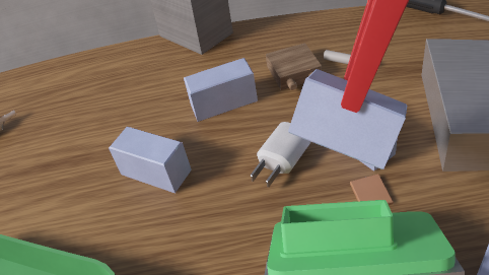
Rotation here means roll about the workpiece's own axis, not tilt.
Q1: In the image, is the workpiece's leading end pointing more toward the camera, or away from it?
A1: Away

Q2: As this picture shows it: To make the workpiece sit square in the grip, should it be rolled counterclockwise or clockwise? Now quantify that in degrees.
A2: 9° counterclockwise
